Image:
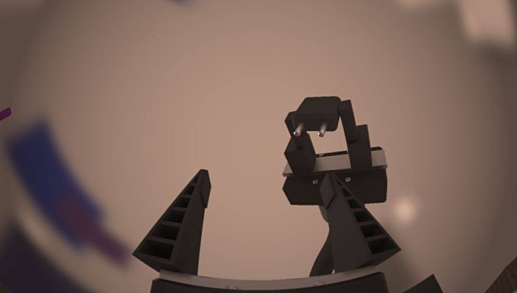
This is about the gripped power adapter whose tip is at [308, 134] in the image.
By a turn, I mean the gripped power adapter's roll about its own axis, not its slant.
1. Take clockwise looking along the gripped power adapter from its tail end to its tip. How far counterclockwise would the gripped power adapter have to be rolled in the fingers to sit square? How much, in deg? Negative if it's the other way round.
-10

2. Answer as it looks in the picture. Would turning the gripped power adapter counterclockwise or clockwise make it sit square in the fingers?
counterclockwise

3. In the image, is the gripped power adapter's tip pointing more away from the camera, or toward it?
toward

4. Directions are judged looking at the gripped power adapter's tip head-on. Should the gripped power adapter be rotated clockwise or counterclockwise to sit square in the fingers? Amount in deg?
counterclockwise, 10°

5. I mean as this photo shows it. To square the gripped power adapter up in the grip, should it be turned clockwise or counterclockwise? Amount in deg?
counterclockwise, 10°
